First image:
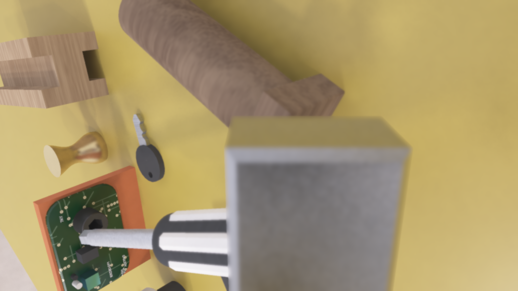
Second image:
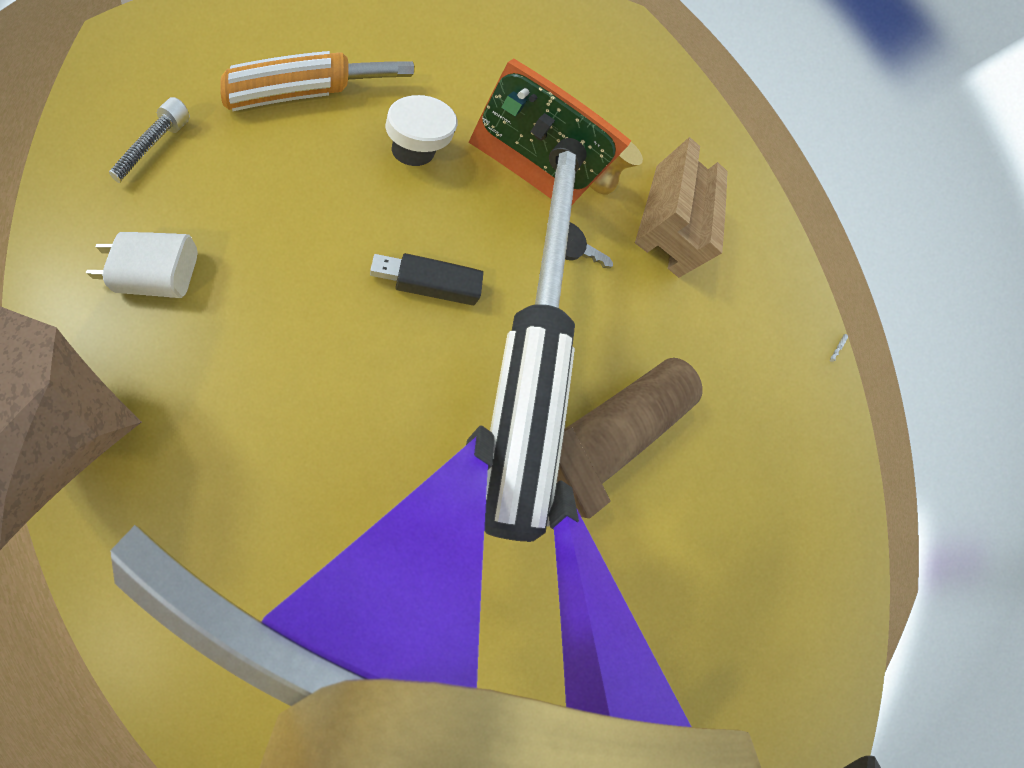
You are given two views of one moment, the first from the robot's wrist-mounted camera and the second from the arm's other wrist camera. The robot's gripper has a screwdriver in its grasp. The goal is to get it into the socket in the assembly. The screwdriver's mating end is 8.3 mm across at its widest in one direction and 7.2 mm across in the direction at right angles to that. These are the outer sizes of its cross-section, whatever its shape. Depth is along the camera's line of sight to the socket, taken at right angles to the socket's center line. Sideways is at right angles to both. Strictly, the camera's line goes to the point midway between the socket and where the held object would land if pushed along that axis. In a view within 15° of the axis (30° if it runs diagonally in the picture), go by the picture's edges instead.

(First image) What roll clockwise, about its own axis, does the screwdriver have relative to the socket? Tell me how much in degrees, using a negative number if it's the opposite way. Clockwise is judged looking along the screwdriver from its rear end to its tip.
2
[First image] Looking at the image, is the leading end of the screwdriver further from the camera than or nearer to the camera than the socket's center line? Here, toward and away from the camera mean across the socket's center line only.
nearer
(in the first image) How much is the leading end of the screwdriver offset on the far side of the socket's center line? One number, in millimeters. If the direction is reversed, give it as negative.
-5
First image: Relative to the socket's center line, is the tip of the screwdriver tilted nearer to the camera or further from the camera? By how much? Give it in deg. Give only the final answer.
further, 15°
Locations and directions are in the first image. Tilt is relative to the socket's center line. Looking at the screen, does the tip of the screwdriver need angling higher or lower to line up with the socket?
Higher
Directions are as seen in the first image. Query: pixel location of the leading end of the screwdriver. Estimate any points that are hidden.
(86,237)
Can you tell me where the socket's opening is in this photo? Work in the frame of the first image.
(95,226)
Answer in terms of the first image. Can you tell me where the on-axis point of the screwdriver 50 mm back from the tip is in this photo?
(133,238)
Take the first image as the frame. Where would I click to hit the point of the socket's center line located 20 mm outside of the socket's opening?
(115,237)
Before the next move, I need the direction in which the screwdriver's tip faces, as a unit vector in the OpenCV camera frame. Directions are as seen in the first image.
[-0.72, 0.15, 0.68]
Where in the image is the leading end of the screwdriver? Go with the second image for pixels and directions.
(567,156)
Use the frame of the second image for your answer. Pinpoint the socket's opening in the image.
(563,161)
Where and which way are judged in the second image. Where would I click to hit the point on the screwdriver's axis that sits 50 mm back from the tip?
(555,244)
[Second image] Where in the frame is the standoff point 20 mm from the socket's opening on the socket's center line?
(546,183)
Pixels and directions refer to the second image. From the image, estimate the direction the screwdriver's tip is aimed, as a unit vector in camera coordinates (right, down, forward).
[0.16, -0.95, 0.28]
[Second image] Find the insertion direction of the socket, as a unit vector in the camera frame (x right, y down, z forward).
[0.45, -0.81, 0.38]
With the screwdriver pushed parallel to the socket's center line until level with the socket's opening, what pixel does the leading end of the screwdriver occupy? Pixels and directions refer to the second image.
(572,150)
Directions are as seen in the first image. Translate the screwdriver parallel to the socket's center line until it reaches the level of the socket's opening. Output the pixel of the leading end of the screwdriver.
(80,233)
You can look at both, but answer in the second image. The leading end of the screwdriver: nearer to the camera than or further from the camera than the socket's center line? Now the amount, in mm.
nearer, 9 mm
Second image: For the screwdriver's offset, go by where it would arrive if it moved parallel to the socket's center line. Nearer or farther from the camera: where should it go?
farther
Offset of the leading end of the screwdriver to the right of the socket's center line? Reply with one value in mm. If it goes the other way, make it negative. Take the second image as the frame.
0
